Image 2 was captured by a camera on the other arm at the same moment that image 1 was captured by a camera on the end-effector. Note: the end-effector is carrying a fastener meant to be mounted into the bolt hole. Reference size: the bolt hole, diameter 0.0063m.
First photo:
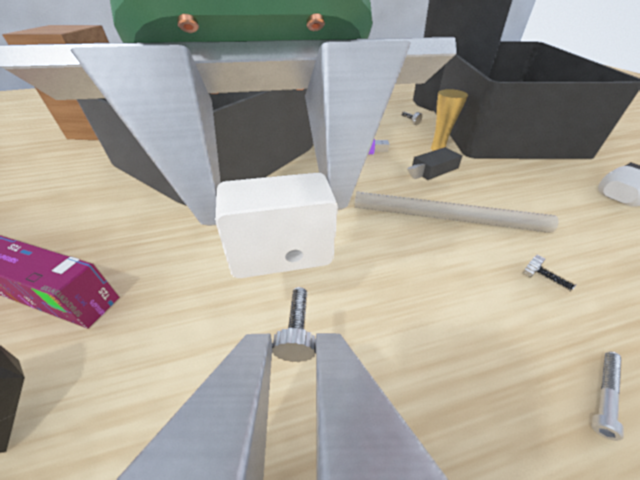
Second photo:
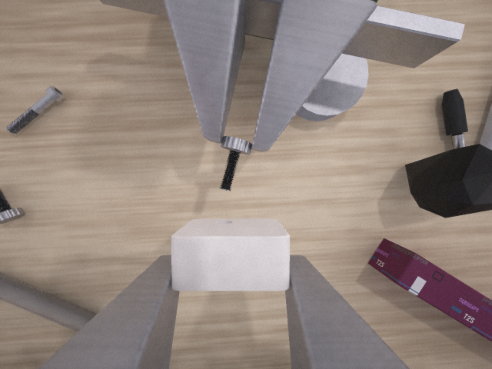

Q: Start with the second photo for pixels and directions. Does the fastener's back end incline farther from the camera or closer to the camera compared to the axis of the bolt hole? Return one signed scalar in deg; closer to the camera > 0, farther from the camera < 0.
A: 1
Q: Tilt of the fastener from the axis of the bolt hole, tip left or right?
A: left
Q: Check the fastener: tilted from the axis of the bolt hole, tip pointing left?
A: yes
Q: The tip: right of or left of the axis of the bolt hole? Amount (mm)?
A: right, 0.5 mm
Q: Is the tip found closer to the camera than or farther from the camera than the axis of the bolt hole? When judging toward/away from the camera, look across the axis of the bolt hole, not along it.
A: farther
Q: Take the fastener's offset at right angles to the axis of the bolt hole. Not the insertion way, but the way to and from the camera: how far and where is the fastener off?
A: 3.3 mm too far from the camera
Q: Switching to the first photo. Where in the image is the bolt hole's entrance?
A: [294, 256]
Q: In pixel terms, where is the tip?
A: [300, 291]
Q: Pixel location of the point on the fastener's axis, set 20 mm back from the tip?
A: [293, 352]
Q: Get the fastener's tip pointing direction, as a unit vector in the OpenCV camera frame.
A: [0.04, -0.70, 0.71]
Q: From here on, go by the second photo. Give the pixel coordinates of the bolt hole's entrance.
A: [224, 222]
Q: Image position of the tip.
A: [225, 189]
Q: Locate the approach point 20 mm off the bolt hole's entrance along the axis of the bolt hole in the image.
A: [223, 170]
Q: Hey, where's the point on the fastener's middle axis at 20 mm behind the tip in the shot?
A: [237, 141]
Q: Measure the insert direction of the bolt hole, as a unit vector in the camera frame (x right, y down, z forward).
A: [0.00, 1.00, 0.03]
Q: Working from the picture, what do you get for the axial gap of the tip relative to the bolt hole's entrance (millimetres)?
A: 12.4 mm
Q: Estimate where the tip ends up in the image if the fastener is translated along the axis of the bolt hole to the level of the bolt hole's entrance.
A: [225, 220]
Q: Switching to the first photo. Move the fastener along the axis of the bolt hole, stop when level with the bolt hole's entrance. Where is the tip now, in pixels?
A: [294, 262]
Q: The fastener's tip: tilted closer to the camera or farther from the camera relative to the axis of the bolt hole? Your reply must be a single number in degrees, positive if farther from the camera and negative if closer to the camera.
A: 2
